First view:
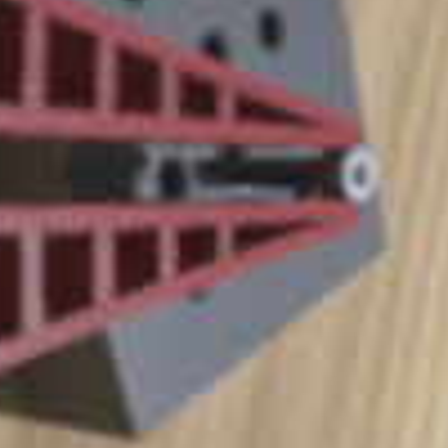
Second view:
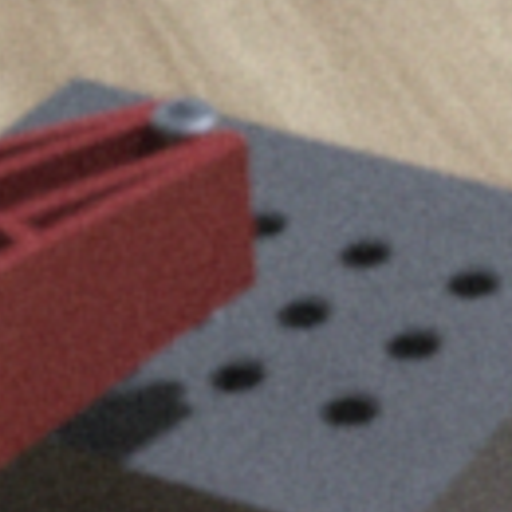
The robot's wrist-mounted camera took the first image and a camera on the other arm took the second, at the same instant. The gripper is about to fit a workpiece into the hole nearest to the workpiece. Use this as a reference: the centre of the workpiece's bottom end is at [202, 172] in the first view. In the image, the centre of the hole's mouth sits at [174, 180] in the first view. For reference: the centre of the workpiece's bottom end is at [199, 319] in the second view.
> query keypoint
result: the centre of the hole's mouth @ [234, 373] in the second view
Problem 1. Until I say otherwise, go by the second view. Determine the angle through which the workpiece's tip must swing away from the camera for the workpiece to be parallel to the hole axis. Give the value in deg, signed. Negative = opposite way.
0.0
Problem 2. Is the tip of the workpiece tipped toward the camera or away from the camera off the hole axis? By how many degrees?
0.0°
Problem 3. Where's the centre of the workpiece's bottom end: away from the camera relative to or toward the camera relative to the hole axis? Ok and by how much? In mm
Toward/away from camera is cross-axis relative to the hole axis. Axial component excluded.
toward, 1 mm
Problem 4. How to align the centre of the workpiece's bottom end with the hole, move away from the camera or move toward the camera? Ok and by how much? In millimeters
away, 1 mm
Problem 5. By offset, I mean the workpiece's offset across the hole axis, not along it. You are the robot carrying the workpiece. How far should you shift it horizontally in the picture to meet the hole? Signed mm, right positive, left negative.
+3 mm
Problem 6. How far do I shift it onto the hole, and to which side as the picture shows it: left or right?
3 mm to the right
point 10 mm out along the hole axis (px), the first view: [236, 181]
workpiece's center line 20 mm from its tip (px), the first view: [340, 174]
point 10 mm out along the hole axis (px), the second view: [228, 287]
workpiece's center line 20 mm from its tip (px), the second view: [186, 136]
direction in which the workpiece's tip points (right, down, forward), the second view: [-0.01, 0.84, 0.55]
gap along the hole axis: 7 mm
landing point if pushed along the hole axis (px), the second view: [204, 381]
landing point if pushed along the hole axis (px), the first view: [158, 171]
